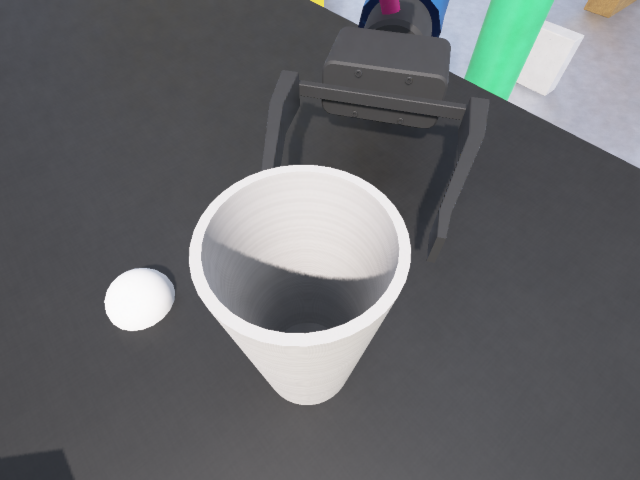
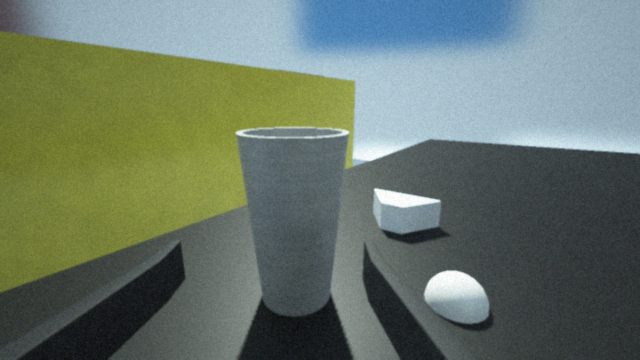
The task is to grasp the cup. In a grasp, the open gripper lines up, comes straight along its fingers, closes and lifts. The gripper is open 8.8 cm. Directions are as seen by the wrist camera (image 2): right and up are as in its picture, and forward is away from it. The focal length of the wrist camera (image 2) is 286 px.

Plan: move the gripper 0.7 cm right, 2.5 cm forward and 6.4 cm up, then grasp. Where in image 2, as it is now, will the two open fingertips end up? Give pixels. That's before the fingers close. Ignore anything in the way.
(215, 137) and (368, 137)

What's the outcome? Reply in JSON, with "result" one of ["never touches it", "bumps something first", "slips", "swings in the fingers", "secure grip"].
{"result": "secure grip"}
